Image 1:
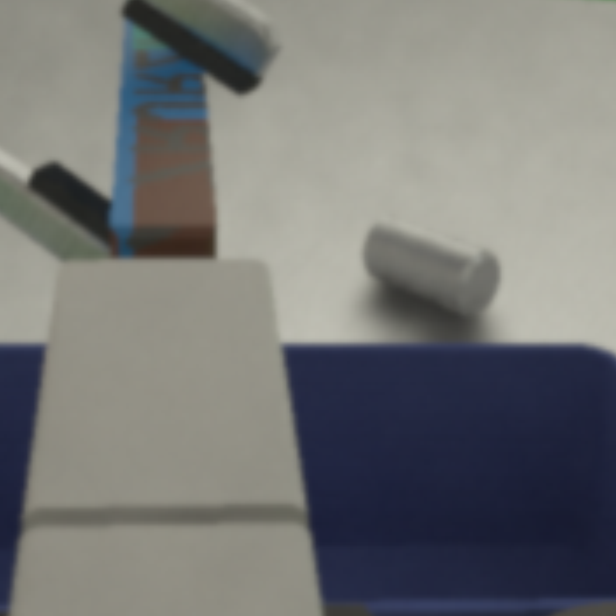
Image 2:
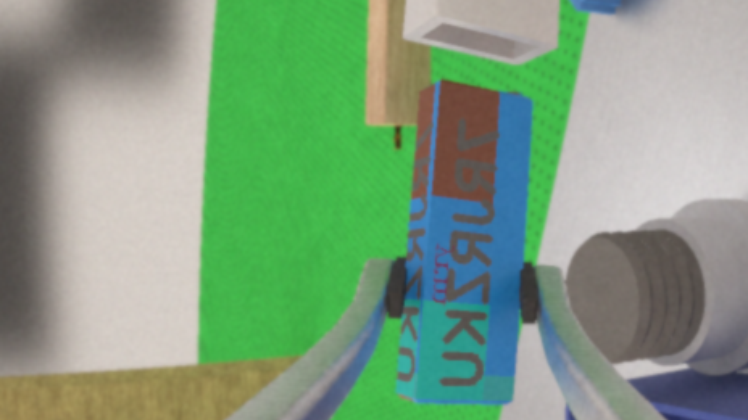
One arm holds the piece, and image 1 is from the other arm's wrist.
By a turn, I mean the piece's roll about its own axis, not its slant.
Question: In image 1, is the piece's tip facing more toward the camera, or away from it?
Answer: Toward
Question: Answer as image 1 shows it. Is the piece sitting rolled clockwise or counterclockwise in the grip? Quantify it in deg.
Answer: 27° counterclockwise
